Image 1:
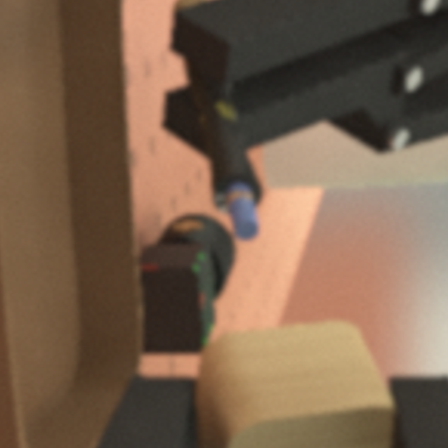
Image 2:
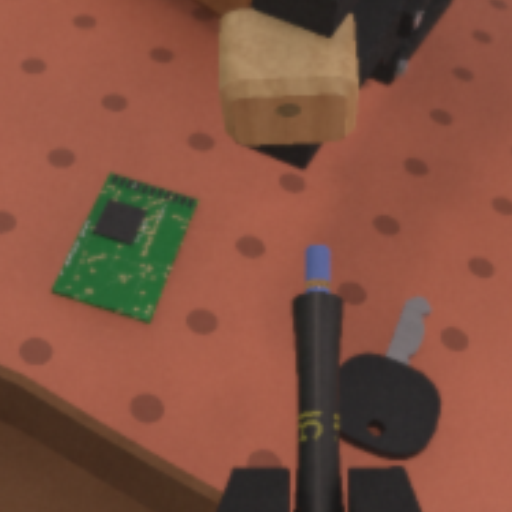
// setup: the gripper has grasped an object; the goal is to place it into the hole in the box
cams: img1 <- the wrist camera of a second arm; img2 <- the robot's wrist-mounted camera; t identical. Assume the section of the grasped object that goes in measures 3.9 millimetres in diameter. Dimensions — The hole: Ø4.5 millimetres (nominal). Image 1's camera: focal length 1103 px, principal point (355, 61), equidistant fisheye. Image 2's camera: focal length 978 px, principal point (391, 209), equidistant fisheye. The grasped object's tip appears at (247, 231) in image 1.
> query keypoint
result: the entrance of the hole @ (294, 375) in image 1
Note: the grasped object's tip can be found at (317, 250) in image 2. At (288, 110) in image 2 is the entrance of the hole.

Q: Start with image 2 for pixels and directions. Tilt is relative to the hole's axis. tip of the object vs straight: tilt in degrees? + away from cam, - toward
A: +6.4°

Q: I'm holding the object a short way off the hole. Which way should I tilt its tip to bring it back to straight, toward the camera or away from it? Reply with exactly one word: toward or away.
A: toward

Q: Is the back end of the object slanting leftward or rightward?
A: It slants leftward.

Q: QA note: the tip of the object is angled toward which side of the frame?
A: Right
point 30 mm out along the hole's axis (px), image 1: (236, 230)
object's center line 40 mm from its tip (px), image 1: (212, 92)
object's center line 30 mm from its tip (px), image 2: (318, 434)
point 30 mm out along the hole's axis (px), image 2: (295, 279)
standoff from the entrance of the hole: 25.3 mm
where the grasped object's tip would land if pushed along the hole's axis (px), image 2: (310, 109)
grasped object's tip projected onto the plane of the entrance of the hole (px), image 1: (298, 356)

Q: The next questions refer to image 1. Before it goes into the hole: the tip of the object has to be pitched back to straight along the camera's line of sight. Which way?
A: Away from the lens

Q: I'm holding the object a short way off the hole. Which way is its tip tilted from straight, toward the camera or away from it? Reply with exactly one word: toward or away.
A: toward
